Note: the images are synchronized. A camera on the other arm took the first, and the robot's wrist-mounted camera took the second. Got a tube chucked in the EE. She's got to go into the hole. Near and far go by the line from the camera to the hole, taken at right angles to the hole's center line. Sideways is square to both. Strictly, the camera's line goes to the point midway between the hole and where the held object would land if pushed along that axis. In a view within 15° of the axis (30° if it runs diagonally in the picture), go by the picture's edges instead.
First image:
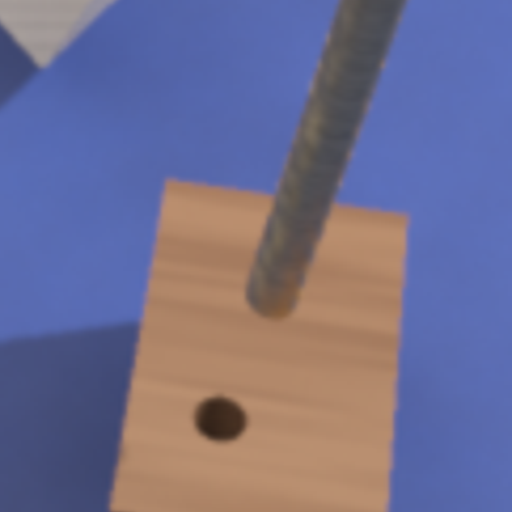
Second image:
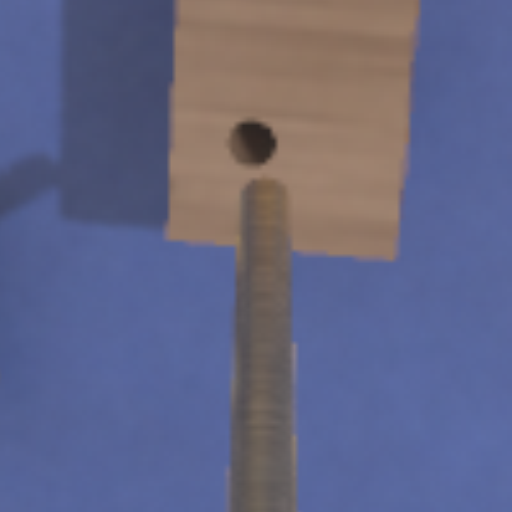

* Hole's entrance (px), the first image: (220, 419)
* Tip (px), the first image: (271, 294)
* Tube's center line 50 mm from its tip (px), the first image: (356, 48)
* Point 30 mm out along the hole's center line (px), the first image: (233, 263)
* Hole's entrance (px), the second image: (252, 143)
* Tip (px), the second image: (264, 200)
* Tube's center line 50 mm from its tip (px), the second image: (262, 428)
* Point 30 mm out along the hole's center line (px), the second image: (220, 215)
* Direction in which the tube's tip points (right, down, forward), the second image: [-0.11, -0.39, 0.91]
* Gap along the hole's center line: 2.48 cm
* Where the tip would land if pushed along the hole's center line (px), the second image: (286, 143)
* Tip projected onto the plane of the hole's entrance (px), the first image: (258, 421)
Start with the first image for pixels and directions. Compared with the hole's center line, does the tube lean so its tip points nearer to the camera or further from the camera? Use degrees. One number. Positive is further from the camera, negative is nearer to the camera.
8
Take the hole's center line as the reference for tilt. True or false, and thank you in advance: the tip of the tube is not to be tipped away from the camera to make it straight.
True
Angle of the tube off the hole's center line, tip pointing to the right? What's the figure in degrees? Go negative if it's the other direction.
-7
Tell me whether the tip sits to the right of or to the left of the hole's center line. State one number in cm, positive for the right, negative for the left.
0.47
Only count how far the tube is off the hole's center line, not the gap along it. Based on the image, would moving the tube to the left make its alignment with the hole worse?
No
